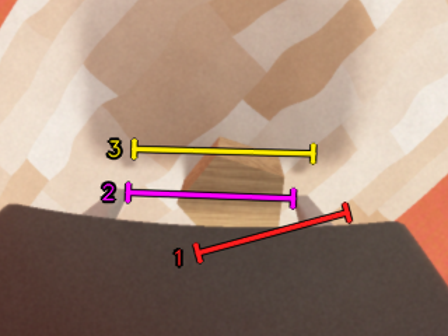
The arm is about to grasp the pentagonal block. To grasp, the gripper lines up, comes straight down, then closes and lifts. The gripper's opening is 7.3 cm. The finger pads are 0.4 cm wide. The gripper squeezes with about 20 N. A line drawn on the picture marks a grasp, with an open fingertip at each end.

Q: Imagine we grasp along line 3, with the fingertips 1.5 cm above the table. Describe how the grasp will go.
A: A finger catches its edge, and pushes it aside.
